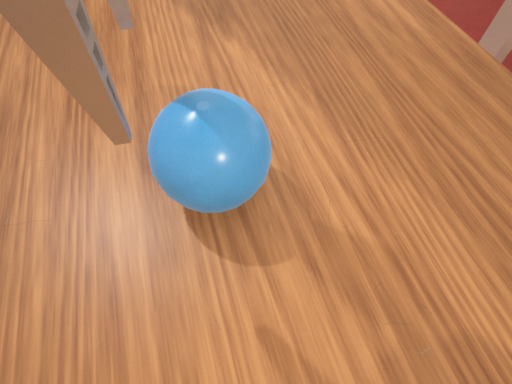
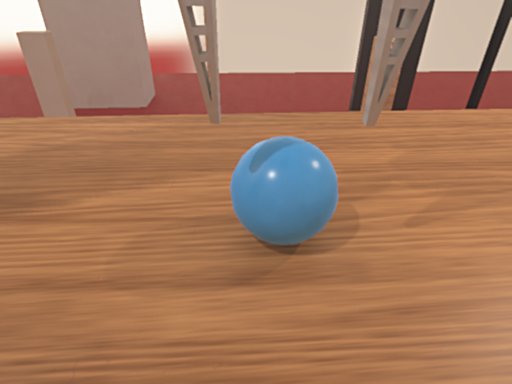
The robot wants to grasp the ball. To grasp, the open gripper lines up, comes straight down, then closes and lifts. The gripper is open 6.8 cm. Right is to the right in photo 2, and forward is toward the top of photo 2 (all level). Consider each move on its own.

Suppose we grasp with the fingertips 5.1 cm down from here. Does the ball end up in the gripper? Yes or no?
No

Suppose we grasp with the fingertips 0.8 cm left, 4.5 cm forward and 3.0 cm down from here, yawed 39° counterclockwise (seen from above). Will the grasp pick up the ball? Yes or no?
No

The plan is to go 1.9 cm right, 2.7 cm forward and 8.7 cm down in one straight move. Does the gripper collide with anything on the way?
Yes.

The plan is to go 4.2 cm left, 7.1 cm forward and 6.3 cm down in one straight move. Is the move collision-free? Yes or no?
No
